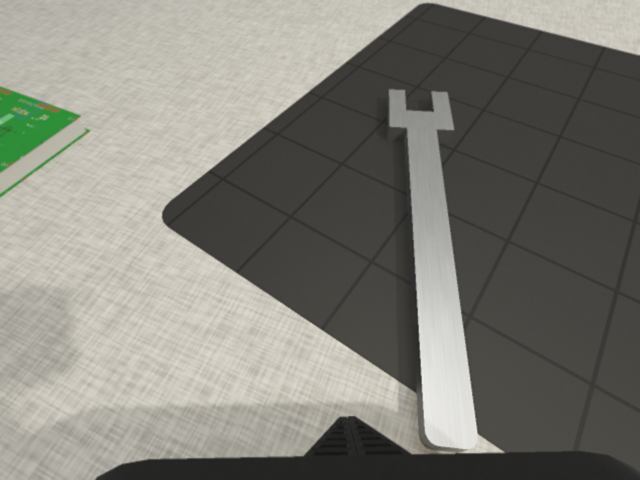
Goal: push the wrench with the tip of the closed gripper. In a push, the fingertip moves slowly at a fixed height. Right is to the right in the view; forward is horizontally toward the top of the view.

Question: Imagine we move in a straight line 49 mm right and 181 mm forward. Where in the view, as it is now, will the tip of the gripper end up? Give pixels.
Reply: (406, 138)

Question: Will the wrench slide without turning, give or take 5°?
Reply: Yes.
